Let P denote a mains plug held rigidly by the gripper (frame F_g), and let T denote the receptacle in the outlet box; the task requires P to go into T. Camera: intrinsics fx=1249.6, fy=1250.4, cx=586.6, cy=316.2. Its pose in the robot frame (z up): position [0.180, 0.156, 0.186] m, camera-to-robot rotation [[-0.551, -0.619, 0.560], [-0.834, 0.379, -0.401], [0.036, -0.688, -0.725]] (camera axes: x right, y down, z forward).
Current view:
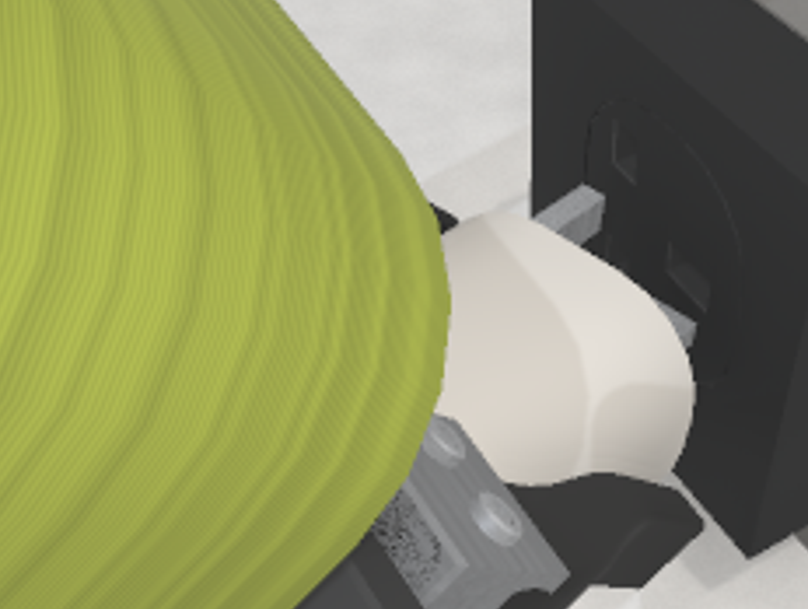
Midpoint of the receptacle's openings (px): (656, 246)
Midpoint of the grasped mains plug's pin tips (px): (633, 294)
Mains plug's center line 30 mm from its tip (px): (503, 397)
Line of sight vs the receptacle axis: 62°
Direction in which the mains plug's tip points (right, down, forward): [0.60, -0.47, 0.65]
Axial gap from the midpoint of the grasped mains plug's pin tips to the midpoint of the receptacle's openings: 0.004 m
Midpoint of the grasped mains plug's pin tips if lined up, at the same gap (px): (635, 256)
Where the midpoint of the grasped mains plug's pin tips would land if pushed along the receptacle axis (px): (653, 284)
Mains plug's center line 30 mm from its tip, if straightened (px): (456, 374)

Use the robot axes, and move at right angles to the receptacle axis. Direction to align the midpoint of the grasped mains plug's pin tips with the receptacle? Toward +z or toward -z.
+z

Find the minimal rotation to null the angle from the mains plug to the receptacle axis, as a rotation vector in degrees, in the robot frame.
[-7, 0, -19]

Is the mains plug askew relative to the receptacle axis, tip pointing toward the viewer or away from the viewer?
Away

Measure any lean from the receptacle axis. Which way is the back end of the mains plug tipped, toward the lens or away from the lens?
Toward the lens

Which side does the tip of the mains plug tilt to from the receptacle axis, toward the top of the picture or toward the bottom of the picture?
Up

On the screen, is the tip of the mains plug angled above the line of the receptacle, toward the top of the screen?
Yes

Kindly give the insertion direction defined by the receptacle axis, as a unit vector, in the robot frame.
[0.00, -1.00, 0.00]

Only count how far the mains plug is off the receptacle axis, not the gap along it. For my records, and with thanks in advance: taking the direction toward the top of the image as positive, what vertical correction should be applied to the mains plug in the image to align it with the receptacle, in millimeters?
+5 mm

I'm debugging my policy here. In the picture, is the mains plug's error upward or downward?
Downward

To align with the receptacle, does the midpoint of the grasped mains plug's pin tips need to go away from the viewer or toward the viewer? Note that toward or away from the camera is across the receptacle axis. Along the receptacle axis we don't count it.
Toward

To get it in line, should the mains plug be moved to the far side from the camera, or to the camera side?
To the camera side, 6 mm.
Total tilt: 20°
